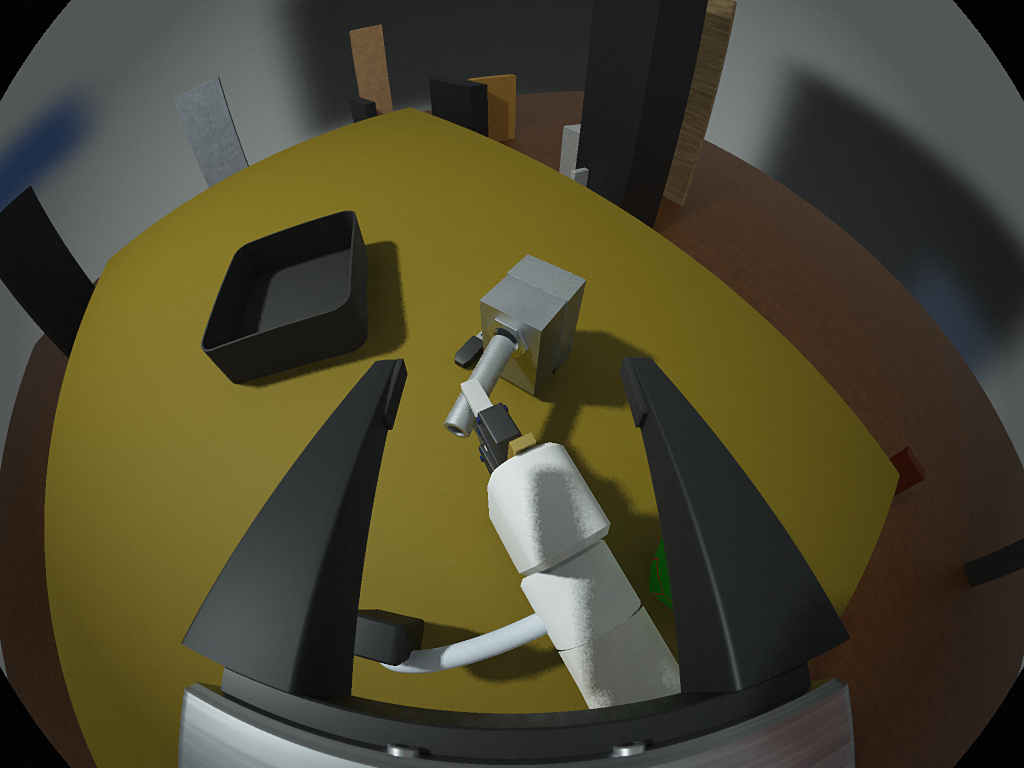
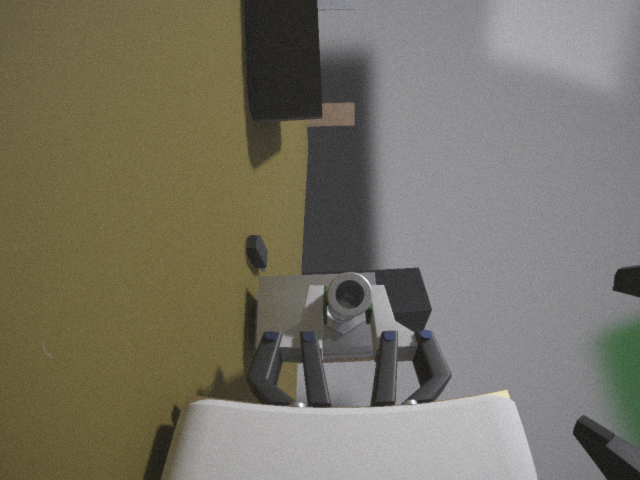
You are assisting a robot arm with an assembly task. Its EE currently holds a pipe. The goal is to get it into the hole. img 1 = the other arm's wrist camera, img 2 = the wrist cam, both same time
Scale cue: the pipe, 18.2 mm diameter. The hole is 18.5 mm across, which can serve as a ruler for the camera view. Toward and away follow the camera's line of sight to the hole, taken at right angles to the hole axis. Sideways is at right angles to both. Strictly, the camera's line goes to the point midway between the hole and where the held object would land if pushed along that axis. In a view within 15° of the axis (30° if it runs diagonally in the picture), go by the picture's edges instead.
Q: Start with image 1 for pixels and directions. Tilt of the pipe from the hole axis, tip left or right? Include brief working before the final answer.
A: Tip at x=503, y=343
50 mm back along its center line: x=473, y=398
If it were straight, that would be at x=460, y=391
The difference has a component of 14.1 px right
At about 1.5 px/mm, that's 14.1 / 1.5 = 9.4 mm
Its rear end leans asin(9.4 / 50) = 11° that way, so its tip points left
Final answer: left

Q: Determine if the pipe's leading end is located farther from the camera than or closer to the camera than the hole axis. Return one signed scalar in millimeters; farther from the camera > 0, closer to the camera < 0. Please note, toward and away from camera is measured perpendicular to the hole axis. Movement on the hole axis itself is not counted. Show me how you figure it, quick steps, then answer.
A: Image 1: tip at x=503, y=343, hole at x=505, y=339
Image 2: tip at x=342, y=306, hole at x=341, y=306
Let g be the gap along the axis, d the offset away from image 1's camera, and s the offset to the right in image 1
s ≈ 0.7 mm
In image 1 it looks 3.5 mm out along the axis: 0.85 g + 0.52 d = 3.5
In image 2 it looks 0.2 mm across the axis (right is positive): -0.96 d - 0.27 s = 0.2
Solving: g = 4.4 mm, d = -0.4 mm
Final answer: -0.4
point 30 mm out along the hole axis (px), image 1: x=481, y=366
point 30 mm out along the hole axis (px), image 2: x=343, y=292
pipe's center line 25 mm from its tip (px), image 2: x=344, y=303
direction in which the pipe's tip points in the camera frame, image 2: [0.03, 0.28, 0.96]
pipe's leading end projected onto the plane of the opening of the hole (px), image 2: x=342, y=307
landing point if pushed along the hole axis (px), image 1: x=506, y=340

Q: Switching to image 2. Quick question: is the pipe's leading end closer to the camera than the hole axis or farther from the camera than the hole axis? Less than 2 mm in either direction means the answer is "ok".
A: ok

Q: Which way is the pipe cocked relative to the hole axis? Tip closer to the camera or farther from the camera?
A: farther

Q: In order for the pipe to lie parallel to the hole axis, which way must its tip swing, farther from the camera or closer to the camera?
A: closer
